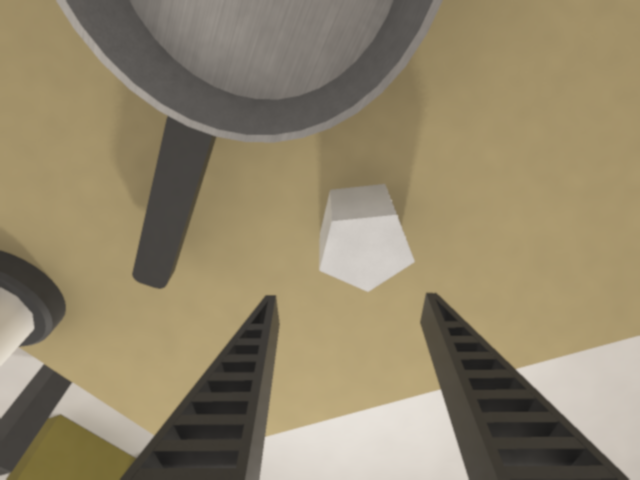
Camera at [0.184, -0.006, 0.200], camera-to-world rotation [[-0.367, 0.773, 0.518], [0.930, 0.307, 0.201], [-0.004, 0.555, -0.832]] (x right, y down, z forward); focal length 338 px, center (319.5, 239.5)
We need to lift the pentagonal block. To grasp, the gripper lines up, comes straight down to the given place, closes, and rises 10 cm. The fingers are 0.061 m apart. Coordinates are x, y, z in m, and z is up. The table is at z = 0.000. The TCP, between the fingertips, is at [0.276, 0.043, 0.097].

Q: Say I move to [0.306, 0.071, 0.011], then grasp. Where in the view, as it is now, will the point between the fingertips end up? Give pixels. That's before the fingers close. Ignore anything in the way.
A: [359, 258]

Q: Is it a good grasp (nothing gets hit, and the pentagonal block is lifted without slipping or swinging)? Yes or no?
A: No

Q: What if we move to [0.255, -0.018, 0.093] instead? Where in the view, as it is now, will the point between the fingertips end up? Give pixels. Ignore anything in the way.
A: [220, 215]

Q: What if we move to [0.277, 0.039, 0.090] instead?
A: [339, 295]
